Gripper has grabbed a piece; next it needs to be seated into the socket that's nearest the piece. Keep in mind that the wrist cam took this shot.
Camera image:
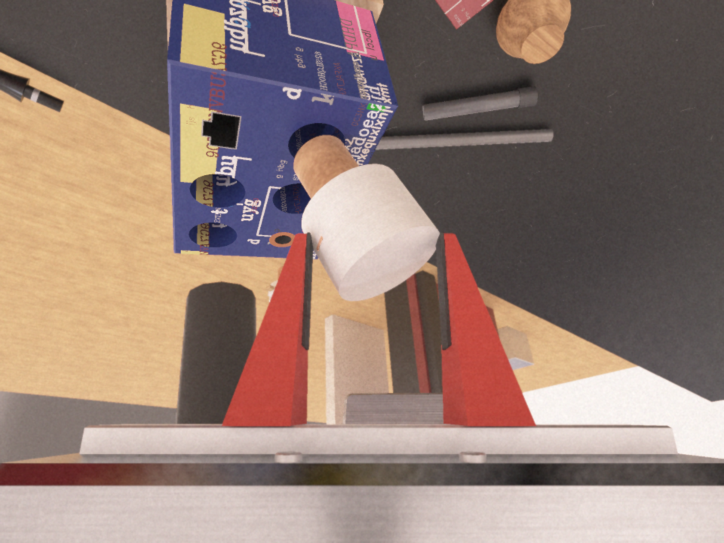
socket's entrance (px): x=317, y=145
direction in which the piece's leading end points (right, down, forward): [-0.48, -0.78, 0.41]
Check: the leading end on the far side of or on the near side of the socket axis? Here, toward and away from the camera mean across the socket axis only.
far side
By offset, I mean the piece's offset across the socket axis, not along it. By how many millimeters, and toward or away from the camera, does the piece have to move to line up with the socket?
2.0 mm toward the camera.
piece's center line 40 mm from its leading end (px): x=384, y=256
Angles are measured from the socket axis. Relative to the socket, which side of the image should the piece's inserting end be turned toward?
Right
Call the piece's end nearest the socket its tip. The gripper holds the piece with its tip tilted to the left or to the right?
The tip is tilted to the left.
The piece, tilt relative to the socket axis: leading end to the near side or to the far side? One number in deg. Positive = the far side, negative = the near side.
0
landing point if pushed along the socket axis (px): x=317, y=150
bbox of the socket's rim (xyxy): [288, 123, 345, 165]
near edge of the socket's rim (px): x=314, y=123
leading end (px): x=318, y=157
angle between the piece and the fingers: 30 degrees
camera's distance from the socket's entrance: 13.5 cm
